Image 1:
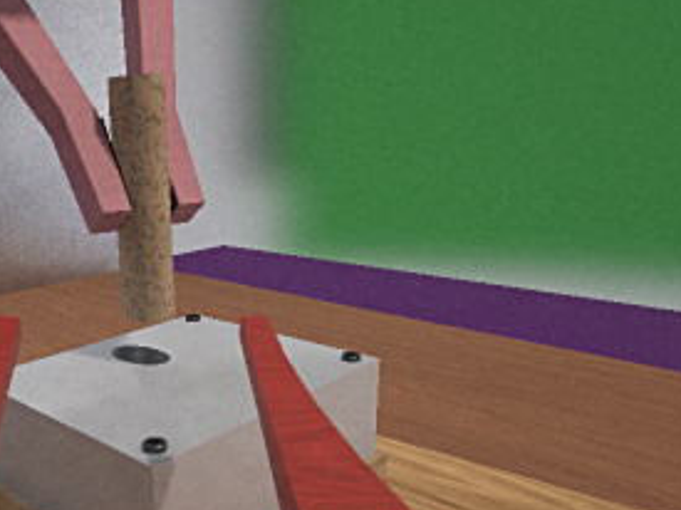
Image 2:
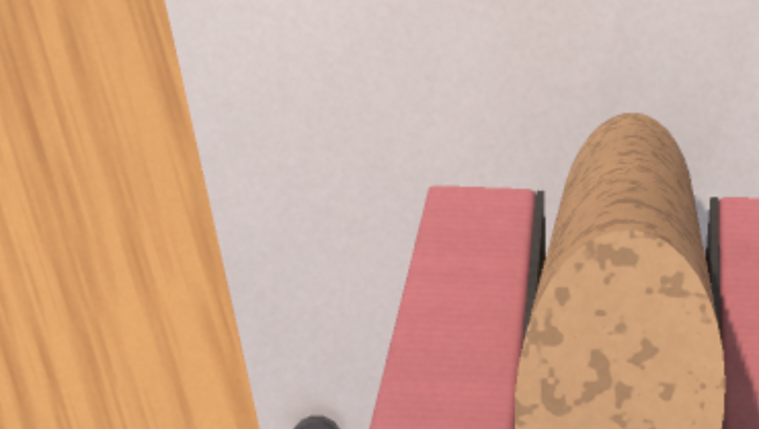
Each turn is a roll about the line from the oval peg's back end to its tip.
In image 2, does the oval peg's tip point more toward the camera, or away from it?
away
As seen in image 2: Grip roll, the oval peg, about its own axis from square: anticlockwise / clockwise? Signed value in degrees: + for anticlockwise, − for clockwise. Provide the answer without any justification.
-2
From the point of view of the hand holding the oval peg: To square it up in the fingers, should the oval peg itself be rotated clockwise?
no
